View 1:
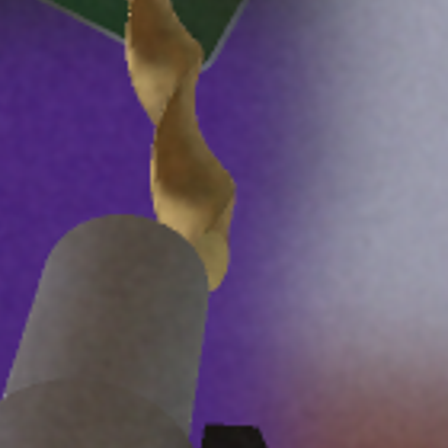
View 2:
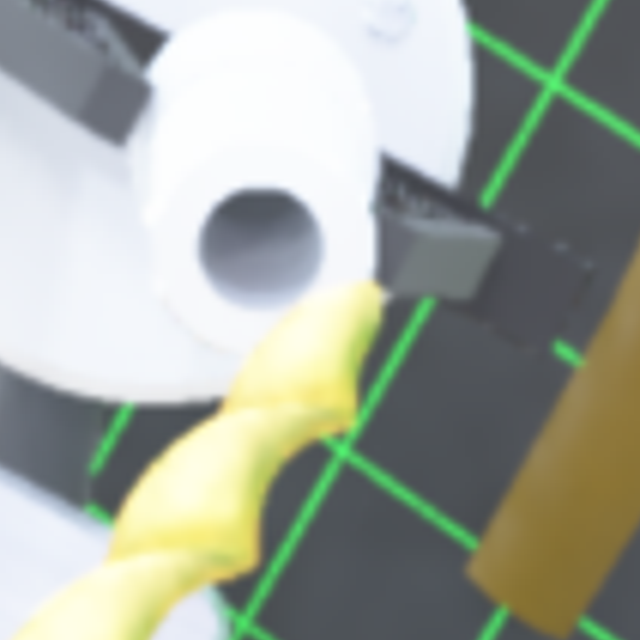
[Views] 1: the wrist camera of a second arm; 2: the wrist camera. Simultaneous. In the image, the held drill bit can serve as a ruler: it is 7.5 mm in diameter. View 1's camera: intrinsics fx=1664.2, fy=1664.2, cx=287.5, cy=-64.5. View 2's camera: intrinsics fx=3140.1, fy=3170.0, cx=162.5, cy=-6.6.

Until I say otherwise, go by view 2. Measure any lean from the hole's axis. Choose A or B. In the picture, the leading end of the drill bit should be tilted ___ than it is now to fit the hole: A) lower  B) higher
A
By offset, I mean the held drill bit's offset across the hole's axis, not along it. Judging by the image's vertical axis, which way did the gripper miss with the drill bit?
Down
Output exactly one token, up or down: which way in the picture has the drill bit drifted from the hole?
down
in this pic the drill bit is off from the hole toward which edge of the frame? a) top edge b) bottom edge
b
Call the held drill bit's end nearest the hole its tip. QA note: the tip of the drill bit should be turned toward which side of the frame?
Left
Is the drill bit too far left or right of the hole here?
right
